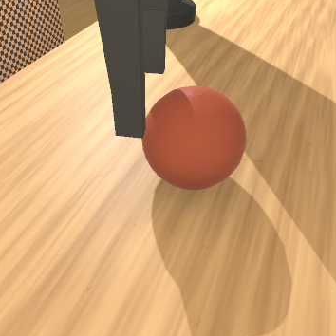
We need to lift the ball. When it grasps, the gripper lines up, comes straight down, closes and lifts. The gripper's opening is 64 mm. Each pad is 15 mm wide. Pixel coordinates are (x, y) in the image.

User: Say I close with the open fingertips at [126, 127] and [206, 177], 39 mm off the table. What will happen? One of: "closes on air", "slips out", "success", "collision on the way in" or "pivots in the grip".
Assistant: slips out
